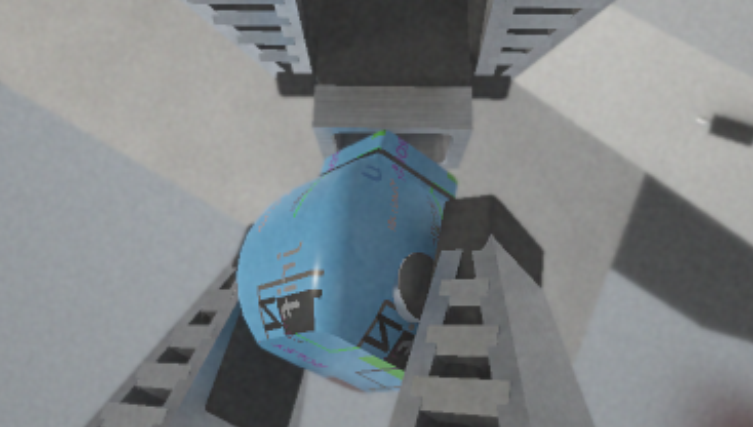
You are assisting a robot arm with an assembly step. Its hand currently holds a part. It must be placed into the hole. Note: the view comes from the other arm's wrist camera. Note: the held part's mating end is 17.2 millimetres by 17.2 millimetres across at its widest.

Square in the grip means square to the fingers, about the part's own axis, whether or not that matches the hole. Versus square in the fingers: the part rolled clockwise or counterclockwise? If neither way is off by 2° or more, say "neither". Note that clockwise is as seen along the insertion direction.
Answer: Counterclockwise

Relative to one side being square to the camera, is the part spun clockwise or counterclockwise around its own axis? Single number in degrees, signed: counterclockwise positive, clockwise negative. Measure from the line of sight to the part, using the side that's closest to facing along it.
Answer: -33.6

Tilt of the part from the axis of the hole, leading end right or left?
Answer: Right

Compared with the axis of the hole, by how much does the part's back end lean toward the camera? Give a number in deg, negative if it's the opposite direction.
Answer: +16.5

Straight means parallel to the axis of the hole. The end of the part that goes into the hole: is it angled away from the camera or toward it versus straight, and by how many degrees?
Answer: Away from the camera, 16.5°

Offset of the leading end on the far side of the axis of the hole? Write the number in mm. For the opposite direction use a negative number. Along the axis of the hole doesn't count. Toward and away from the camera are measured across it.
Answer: -1.8

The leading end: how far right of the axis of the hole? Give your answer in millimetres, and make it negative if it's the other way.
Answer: -0.2
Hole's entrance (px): (392, 150)
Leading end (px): (390, 167)
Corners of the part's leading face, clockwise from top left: (326, 157), (386, 128), (458, 178), (395, 201)
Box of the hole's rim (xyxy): [332, 133, 452, 165]
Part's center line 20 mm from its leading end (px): (362, 282)
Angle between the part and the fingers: 0.0°
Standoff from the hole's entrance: 3.5 mm
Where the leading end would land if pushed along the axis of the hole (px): (391, 147)
